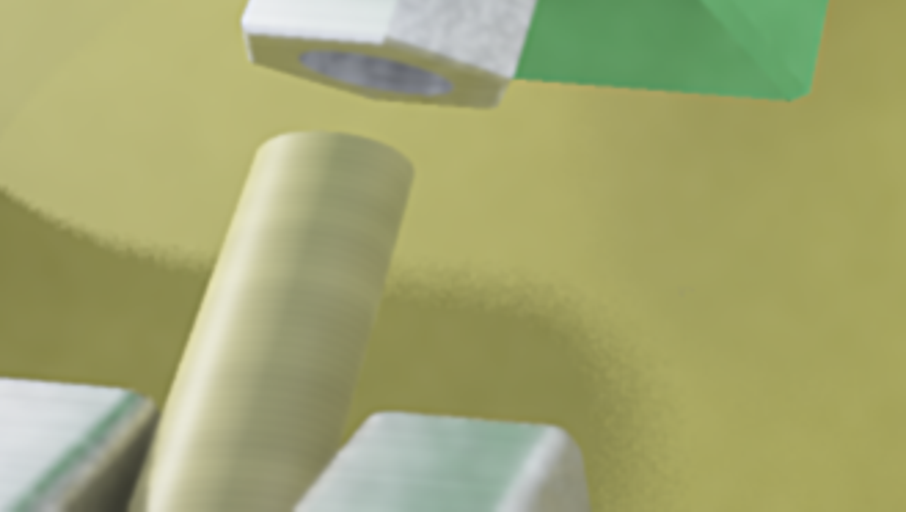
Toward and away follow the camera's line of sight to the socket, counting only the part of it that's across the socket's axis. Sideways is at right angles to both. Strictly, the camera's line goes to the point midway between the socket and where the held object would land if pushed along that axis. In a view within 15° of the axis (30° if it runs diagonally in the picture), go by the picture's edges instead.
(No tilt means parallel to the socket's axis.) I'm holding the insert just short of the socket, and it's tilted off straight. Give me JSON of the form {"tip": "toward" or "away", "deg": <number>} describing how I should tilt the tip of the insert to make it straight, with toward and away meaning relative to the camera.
{"tip": "toward", "deg": 18}
